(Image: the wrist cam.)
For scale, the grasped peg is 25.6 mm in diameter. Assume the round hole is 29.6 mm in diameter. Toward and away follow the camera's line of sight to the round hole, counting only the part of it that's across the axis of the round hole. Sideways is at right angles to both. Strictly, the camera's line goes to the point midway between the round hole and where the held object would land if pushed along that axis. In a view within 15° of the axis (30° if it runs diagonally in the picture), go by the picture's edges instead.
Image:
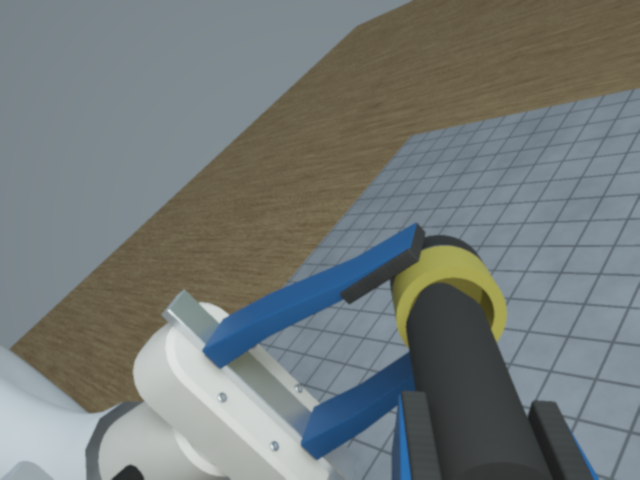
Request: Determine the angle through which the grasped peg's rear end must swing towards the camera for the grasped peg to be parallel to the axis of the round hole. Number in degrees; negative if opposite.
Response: 5
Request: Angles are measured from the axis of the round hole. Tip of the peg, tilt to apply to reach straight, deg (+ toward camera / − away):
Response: -5°
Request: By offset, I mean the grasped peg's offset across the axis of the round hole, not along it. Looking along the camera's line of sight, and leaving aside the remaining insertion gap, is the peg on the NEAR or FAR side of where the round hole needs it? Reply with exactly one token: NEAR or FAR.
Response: NEAR
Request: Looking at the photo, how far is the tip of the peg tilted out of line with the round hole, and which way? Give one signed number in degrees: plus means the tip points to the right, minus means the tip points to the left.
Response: 2°
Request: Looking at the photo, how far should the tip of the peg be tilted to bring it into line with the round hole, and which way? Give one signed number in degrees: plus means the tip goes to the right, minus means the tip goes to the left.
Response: -2°
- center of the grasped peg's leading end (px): (439, 302)
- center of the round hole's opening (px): (451, 317)
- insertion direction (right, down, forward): [0.05, -0.31, 0.95]
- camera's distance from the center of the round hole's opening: 21.1 cm
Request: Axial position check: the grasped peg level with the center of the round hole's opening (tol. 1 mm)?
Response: yes
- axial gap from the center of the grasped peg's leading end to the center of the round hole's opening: 1 mm
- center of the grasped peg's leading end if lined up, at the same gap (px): (451, 318)
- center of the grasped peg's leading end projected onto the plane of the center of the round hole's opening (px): (438, 301)
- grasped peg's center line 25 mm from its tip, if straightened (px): (451, 336)
